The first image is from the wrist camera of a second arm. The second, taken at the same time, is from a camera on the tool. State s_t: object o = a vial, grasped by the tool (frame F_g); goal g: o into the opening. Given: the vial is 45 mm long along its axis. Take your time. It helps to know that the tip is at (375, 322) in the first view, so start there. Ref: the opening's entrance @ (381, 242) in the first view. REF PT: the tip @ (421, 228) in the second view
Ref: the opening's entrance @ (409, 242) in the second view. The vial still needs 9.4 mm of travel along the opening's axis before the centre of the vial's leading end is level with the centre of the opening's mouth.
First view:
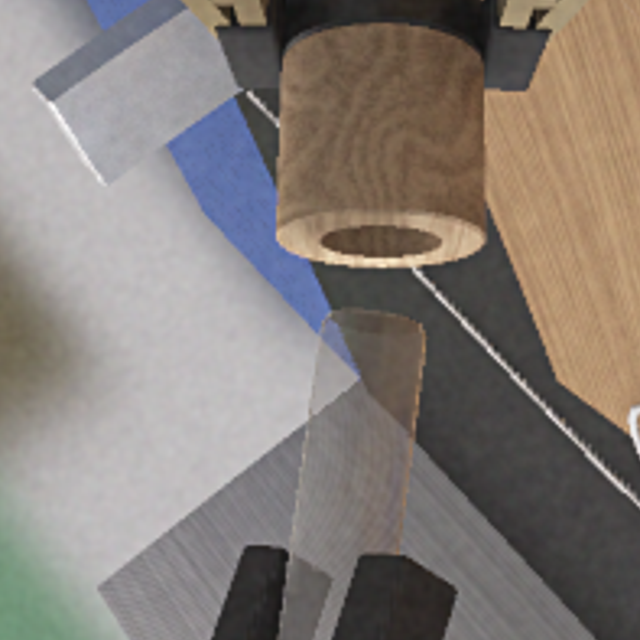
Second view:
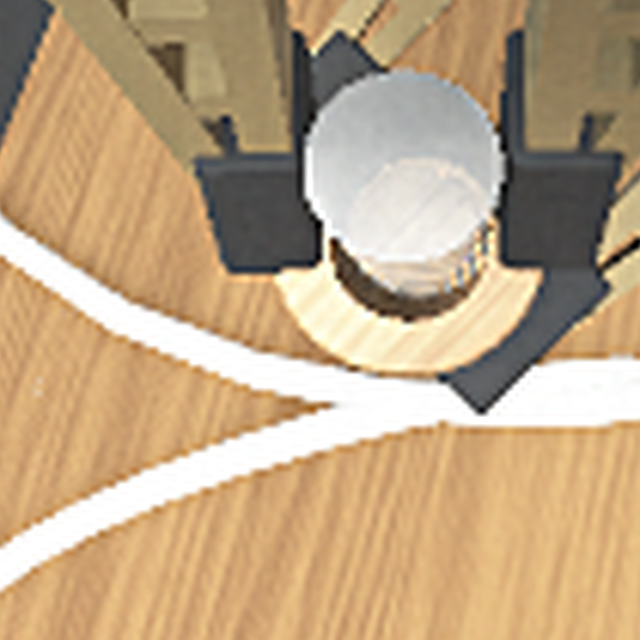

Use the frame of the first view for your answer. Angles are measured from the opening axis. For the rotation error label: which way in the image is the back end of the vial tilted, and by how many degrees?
Left, 7°

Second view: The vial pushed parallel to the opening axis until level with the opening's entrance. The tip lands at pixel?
(418, 224)

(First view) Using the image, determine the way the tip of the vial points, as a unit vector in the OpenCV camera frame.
[0.13, -0.99, 0.10]

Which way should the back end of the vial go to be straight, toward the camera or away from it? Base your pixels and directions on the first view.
Away from the camera, by 3°.

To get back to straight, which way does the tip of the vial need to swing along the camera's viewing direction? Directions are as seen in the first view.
Toward the camera

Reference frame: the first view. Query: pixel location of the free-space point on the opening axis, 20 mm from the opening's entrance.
(379, 421)

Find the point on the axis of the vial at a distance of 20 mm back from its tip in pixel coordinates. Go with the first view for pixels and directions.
(350, 506)

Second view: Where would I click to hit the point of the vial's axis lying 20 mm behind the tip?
(414, 206)

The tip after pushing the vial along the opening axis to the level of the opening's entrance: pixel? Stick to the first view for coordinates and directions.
(376, 238)

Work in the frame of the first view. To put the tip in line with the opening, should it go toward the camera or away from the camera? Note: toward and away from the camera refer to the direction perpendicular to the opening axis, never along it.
Away

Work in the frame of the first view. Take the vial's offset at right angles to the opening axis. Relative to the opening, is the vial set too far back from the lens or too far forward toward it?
Too far forward toward the lens, 2 mm.

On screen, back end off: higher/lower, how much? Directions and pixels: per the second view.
Higher, 7°

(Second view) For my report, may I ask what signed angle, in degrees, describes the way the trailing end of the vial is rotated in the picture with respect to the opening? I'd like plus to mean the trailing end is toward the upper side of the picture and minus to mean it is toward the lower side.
+7°
